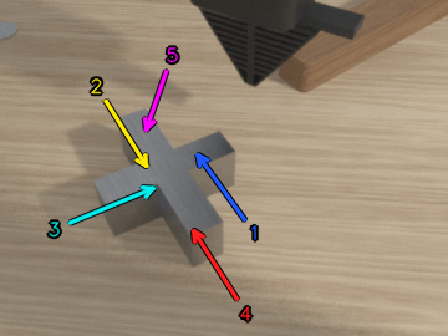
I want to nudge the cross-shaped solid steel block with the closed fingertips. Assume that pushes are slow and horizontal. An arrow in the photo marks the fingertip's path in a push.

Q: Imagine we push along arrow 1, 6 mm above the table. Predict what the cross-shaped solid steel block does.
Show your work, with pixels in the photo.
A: The push goes from [244, 219] to [198, 155].
In the photo, it goes mostly up.
The center of mass is at [167, 183]. Projected to the push's height, it's at [168, 192].
The push's line passes right of the center of mass.
Pushing up, right of the center of mass, turns it counterclockwise.
Answer: It slides, and turns counterclockwise by about 45° (seen from above).
